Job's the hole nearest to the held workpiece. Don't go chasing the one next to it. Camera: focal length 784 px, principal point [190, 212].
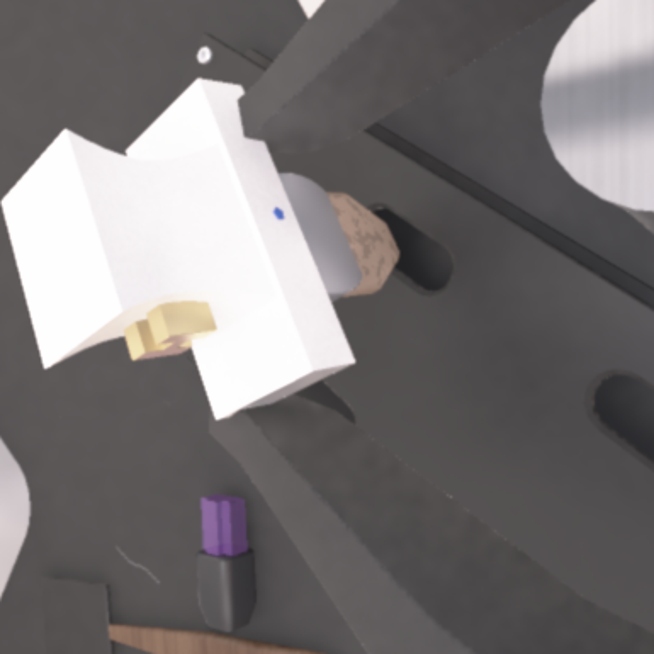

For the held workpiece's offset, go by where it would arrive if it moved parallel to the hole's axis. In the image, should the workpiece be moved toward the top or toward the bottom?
Bottom

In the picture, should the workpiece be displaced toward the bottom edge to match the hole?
Yes

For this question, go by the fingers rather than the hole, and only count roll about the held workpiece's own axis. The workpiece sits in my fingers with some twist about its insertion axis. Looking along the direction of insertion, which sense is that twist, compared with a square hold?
Counterclockwise

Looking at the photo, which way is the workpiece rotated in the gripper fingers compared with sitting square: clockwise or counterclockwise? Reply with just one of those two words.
counterclockwise

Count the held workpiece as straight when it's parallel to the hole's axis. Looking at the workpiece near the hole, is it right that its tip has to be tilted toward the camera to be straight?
No

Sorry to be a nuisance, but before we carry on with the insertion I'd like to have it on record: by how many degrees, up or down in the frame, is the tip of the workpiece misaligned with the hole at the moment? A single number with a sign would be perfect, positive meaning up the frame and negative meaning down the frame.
+4.2°

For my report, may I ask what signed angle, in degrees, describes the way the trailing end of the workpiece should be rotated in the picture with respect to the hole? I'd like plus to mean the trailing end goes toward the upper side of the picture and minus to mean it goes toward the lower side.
+4.2°

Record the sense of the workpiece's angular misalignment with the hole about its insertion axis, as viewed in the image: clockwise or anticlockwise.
clockwise

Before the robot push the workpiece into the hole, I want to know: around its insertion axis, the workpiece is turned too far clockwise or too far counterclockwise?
Too far clockwise

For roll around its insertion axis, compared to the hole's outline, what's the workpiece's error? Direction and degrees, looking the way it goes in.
Clockwise 30.8°
